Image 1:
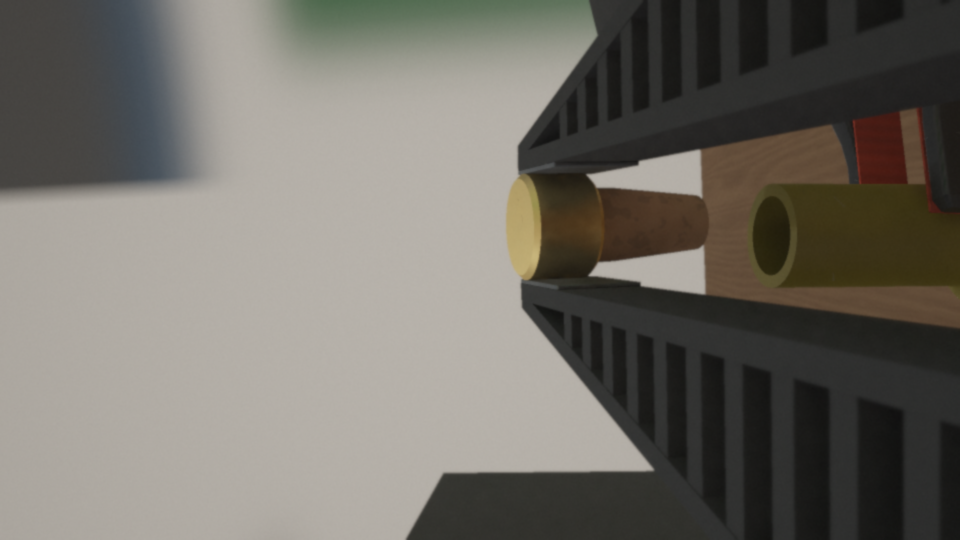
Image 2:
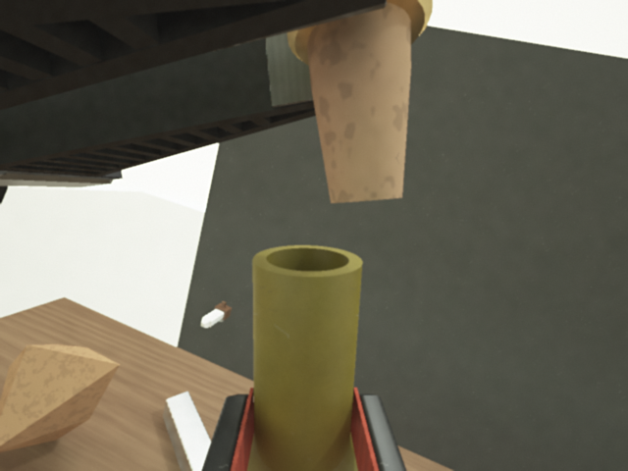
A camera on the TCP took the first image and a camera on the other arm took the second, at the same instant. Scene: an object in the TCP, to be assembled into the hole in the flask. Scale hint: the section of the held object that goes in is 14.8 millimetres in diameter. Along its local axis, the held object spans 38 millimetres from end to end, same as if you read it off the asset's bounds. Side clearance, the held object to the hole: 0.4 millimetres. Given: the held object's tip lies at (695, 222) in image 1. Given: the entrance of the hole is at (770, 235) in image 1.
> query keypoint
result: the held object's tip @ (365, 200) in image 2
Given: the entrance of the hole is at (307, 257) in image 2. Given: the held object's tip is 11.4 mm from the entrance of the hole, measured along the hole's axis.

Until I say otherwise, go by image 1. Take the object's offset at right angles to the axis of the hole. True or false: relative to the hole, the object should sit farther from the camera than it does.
False
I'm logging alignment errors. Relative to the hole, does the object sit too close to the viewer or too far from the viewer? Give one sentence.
It sits too far from the viewer.
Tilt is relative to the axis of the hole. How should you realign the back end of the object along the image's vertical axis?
Tilt it up
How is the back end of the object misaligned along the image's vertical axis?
Tilted down
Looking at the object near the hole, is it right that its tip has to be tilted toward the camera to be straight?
Yes
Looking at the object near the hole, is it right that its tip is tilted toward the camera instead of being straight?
No
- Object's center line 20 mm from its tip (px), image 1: (604, 224)
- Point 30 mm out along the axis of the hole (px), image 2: (313, 85)
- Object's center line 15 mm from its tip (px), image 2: (360, 103)
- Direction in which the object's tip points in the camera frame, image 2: [0.08, 0.99, 0.12]
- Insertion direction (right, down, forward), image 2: [-0.03, 0.98, 0.18]
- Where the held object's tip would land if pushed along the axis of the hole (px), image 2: (360, 267)
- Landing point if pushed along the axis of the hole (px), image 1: (747, 222)
